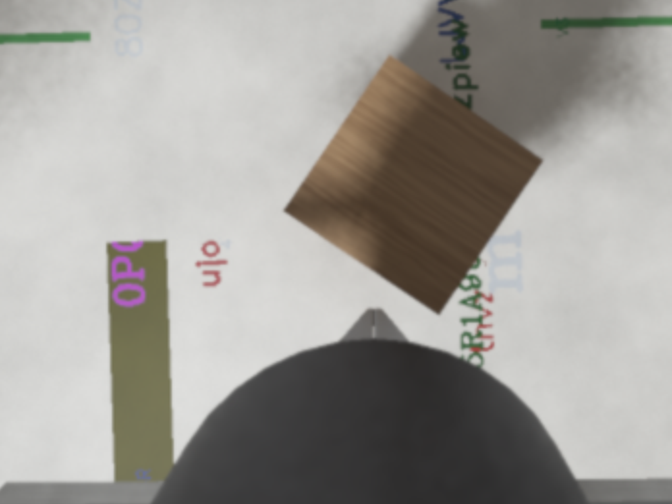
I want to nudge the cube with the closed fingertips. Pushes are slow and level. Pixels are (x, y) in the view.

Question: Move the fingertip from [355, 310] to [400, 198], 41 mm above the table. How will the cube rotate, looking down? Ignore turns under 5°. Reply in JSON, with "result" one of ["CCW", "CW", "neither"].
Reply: {"result": "neither"}
